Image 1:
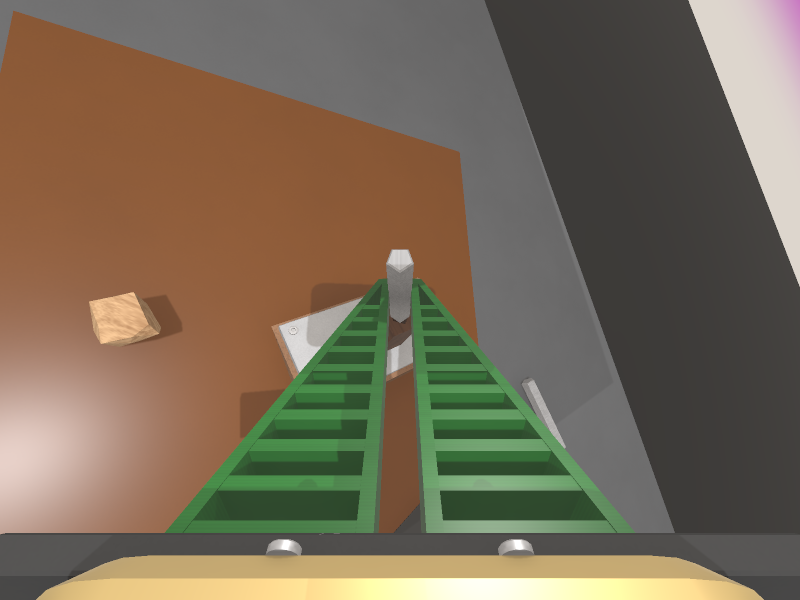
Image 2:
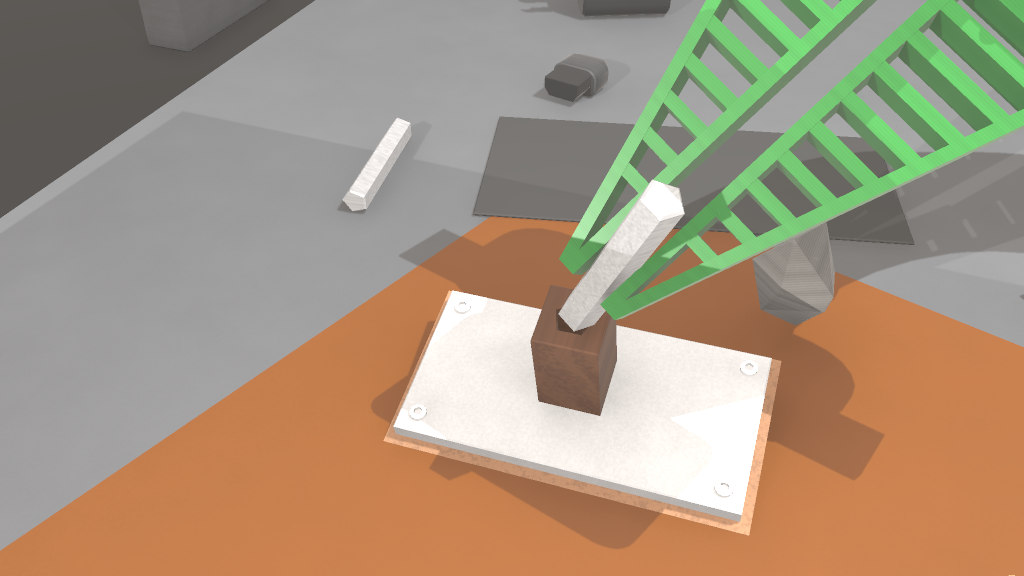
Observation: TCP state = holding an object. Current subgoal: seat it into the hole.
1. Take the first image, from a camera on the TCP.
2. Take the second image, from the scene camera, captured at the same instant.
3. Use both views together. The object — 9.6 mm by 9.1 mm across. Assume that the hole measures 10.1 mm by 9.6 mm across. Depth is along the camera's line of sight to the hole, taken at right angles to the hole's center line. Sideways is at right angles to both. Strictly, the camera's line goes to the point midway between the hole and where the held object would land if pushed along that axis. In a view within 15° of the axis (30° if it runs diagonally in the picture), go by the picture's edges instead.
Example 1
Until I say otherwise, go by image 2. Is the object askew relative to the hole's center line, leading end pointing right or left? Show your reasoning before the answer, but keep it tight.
Leading end at [576, 314]
50 mm back along its center line: [650, 217]
If it were straight, that would be at [568, 179]
The difference has a component of 78.9 px right
At about 4.83 px/mm, that's 78.9 / 4.83 = 16.3 mm
Its tail end leans asin(16.3 / 50) = 19° that way, so its leading end points left
=> left
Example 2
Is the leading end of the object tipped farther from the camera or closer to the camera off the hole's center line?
farther
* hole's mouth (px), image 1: [399, 314]
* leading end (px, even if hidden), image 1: [400, 313]
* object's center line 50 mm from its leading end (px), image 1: [400, 269]
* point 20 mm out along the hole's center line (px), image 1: [415, 296]
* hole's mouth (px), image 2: [573, 318]
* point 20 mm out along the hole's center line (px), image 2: [570, 270]
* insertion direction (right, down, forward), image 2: [0.09, 0.60, 0.80]
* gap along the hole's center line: 1.8 mm
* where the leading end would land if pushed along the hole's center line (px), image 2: [576, 318]
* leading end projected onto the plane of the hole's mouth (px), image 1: [398, 315]
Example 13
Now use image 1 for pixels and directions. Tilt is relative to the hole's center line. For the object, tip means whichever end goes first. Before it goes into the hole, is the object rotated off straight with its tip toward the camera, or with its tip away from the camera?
It's rotated with its tip away from the camera.
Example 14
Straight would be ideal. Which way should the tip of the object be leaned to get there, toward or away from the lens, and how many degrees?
Toward the lens, 18°
